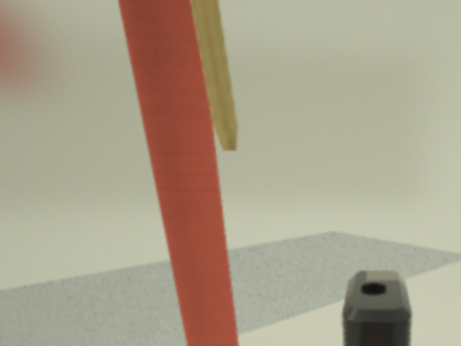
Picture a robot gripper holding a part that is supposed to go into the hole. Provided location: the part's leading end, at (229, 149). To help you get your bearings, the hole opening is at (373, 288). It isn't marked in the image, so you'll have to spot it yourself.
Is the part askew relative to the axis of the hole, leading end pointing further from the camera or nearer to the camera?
further
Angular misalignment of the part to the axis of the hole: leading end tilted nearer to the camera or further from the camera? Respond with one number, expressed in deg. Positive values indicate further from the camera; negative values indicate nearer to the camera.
+7
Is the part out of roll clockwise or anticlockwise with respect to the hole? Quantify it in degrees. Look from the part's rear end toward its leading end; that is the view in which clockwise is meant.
18 deg anticlockwise
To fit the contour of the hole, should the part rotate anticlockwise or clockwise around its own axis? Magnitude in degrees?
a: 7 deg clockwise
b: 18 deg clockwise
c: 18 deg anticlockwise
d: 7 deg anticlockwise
b
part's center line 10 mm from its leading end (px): (218, 84)
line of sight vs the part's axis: 83 deg
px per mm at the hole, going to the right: 4.3
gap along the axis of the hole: 27 mm
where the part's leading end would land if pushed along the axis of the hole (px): (251, 289)
